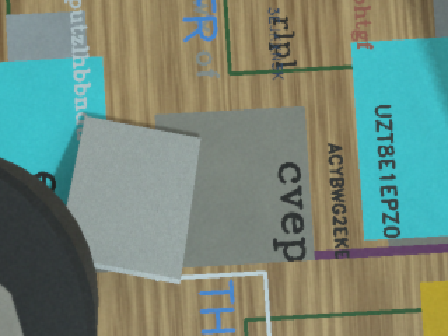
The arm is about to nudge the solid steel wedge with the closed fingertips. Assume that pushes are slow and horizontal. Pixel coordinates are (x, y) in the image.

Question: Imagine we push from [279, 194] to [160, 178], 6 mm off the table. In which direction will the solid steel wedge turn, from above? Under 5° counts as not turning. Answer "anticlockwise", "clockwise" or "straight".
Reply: anticlockwise

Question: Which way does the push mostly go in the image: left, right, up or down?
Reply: left
